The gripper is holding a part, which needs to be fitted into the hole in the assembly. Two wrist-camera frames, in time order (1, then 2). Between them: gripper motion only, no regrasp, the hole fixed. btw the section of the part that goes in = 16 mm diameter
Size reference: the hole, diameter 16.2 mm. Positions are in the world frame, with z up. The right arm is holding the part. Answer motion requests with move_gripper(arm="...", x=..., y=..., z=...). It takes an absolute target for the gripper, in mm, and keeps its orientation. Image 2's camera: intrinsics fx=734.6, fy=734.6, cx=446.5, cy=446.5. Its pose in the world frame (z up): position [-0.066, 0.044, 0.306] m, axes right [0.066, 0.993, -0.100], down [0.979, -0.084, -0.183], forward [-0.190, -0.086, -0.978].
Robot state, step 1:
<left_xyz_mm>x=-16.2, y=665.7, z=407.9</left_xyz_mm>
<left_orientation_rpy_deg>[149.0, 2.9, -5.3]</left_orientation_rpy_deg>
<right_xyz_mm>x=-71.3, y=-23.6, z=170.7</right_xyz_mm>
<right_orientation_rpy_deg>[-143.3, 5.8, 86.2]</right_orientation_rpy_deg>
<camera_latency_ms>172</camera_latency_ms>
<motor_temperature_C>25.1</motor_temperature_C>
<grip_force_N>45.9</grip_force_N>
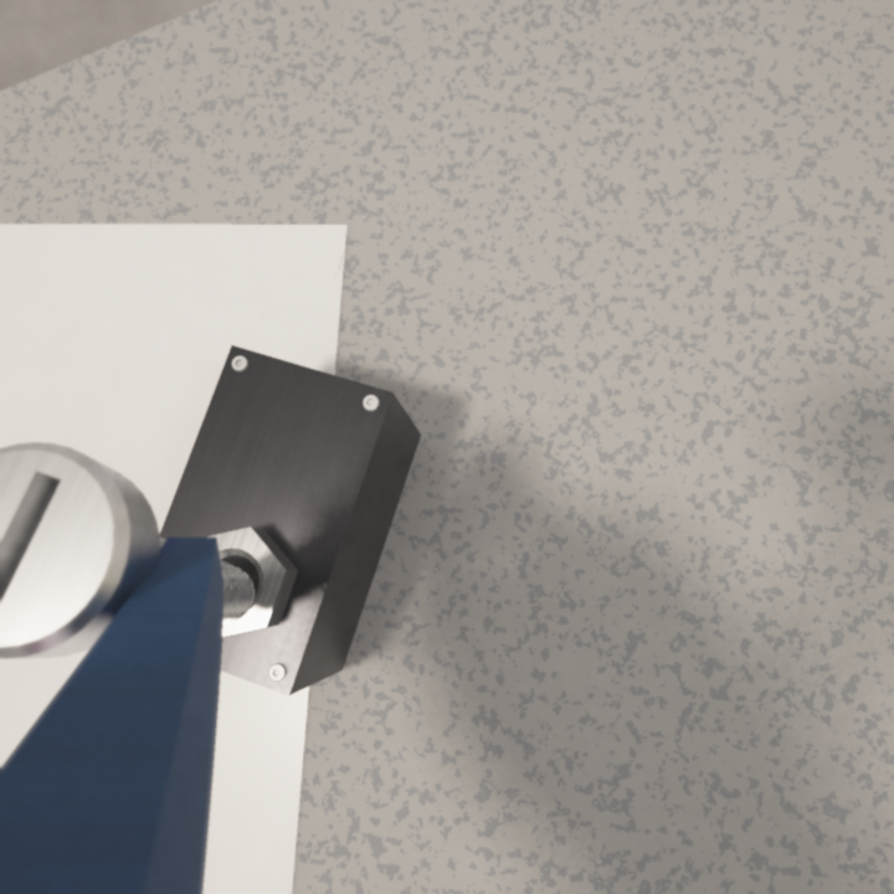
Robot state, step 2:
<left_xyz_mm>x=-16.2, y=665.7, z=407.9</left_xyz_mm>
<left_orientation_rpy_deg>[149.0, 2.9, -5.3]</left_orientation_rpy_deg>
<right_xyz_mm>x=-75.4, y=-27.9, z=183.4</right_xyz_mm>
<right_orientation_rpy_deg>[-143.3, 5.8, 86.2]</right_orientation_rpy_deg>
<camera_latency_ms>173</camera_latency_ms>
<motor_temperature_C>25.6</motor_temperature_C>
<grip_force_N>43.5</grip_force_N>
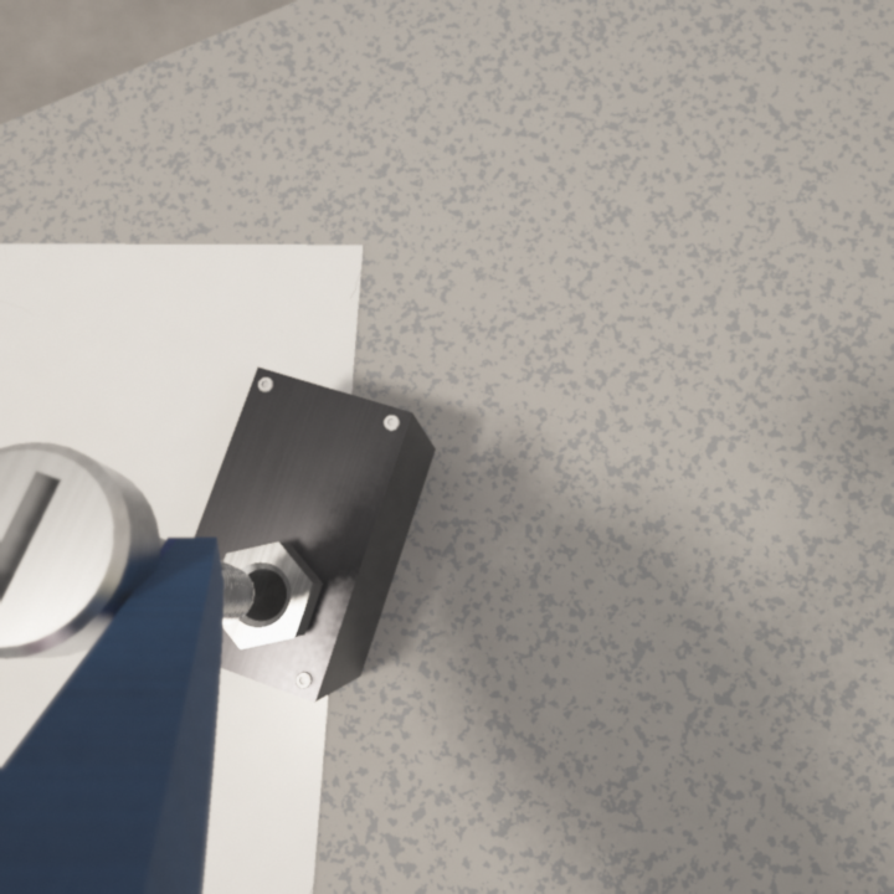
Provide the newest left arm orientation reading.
[149.0, 2.9, -5.3]
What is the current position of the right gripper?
x=-75.4, y=-27.9, z=183.4
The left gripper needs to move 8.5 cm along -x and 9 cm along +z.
move_gripper(arm="left", x=-101.2, y=665.7, z=497.9)
